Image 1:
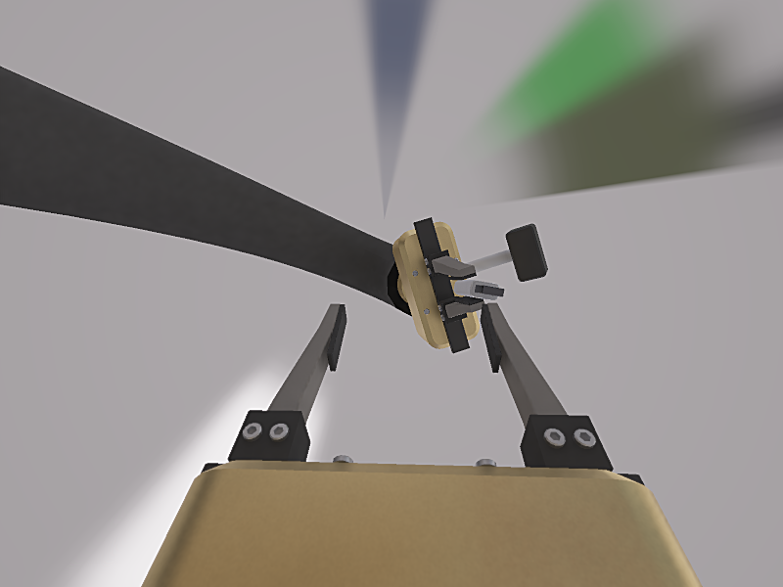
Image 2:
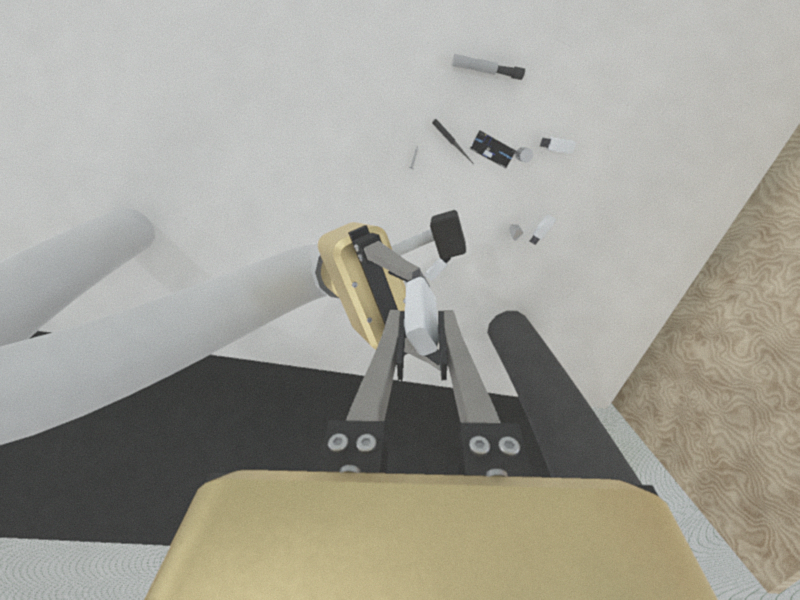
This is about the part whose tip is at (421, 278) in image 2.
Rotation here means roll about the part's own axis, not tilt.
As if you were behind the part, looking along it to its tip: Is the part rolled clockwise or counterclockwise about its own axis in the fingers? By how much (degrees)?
Counterclockwise, 27°
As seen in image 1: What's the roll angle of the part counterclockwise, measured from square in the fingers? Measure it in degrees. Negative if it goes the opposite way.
-27
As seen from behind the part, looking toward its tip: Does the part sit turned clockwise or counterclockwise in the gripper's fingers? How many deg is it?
Counterclockwise, 27°
